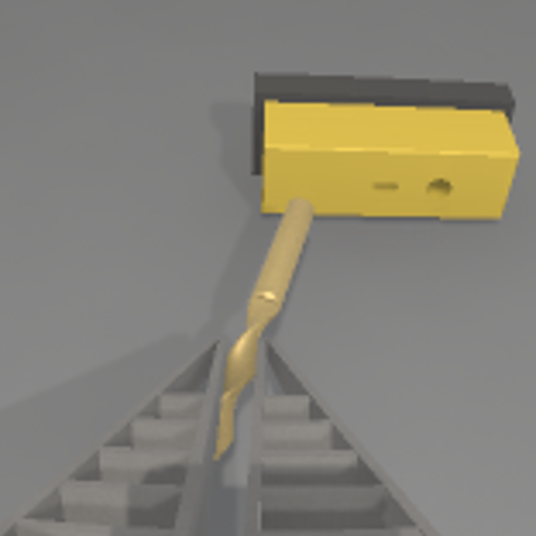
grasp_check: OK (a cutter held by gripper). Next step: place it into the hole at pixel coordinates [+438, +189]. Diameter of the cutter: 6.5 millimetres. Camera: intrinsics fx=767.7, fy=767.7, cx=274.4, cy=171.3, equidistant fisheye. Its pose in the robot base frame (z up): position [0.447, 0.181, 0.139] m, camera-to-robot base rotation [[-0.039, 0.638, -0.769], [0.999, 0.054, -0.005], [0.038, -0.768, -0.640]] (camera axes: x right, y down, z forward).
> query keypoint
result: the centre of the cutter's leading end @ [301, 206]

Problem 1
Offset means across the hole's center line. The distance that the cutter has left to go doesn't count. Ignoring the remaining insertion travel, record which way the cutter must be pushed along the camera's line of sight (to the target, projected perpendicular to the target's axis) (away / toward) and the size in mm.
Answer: Away, 12.7 mm
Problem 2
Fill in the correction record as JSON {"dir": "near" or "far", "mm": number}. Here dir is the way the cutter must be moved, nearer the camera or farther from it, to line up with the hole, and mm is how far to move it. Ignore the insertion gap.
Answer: {"dir": "far", "mm": 12.7}
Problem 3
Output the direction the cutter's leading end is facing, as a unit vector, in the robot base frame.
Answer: [-0.97, 0.23, -0.01]
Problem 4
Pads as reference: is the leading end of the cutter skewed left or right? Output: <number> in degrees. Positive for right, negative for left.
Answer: 15
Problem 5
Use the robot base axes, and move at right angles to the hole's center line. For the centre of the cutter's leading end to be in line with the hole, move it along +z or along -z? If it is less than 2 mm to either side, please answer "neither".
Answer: -z
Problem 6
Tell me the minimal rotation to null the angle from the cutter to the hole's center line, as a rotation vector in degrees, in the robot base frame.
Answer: [0, 1, 15]
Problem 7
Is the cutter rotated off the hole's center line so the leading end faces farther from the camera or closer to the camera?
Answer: Farther
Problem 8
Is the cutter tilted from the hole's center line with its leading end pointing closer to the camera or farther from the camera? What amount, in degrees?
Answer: Farther, 4 degrees
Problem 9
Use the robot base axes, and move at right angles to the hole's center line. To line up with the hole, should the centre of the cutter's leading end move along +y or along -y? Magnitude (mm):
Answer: +y, 35.9 mm
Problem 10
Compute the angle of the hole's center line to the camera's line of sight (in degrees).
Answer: 43 degrees
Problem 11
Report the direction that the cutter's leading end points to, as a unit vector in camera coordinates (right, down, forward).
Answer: [0.26, -0.60, 0.75]
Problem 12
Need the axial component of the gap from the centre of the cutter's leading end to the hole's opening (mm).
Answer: 13.1 mm
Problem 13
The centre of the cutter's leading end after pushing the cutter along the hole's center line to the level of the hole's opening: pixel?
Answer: [300, 171]
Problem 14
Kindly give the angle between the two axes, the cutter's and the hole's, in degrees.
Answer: 15 degrees
